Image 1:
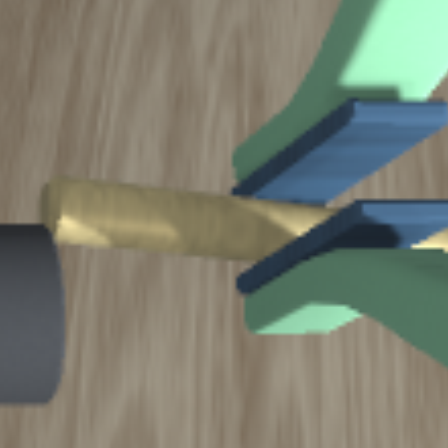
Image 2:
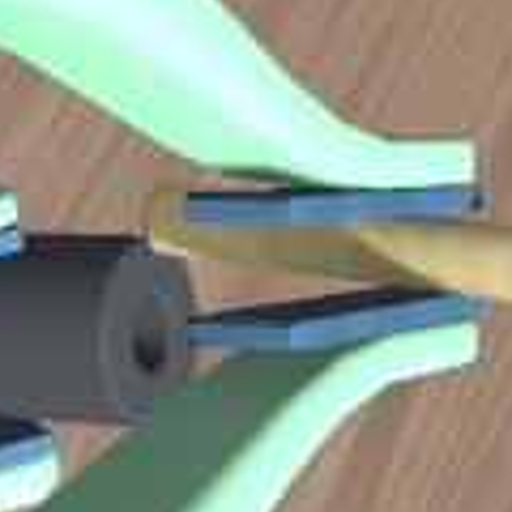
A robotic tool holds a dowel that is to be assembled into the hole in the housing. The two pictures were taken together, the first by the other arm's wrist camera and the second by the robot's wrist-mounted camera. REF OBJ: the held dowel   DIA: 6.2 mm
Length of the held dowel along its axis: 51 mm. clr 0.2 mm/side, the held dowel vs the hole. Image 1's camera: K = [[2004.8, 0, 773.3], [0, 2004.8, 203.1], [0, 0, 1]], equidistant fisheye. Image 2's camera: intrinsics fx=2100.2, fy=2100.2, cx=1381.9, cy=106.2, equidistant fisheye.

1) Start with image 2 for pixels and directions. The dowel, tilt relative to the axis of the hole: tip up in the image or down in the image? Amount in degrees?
up, 5.1°

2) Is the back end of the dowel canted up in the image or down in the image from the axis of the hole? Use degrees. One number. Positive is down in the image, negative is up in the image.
5.1

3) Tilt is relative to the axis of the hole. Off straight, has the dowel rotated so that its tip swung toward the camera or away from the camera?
Toward the camera

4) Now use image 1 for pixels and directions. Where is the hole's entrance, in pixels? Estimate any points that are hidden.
(46, 313)

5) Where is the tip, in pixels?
(44, 206)

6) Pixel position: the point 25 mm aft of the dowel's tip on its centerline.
(288, 234)

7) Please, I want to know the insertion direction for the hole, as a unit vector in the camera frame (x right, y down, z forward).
[-0.83, 0.00, -0.55]

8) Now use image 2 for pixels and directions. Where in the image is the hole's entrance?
(154, 332)

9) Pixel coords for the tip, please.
(155, 216)

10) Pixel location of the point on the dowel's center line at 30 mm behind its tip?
(466, 257)

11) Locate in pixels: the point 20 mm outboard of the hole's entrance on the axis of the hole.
(350, 341)

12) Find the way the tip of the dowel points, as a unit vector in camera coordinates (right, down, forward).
[-0.99, -0.10, -0.09]

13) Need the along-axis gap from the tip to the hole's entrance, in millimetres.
0.4 mm

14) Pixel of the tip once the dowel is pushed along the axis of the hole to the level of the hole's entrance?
(151, 216)

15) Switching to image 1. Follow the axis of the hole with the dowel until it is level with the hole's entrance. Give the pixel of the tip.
(40, 206)

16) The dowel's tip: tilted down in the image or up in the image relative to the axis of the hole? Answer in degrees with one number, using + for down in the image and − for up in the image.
-6.1

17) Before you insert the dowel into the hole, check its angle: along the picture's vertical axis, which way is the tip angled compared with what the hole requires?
Up
